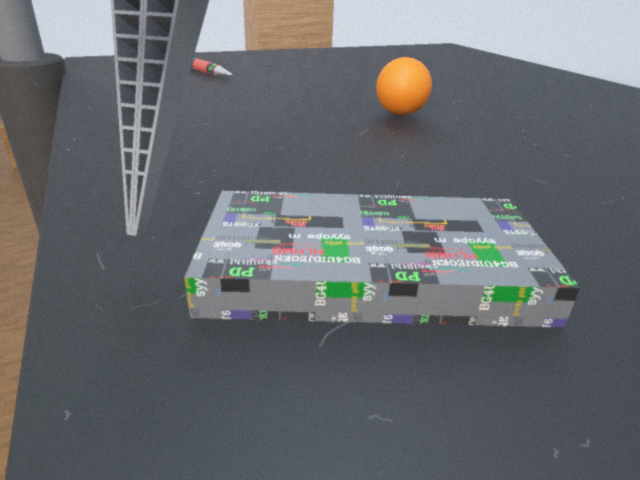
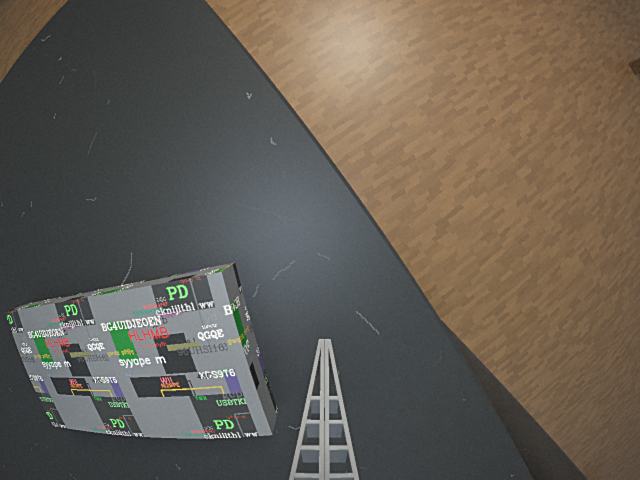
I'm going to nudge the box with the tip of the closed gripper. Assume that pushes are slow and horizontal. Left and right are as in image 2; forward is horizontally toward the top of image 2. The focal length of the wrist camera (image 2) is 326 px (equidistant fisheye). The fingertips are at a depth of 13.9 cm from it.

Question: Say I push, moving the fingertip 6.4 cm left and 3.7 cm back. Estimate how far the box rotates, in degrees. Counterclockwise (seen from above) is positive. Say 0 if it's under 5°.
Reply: -12

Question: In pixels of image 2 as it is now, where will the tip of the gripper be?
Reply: (199, 402)
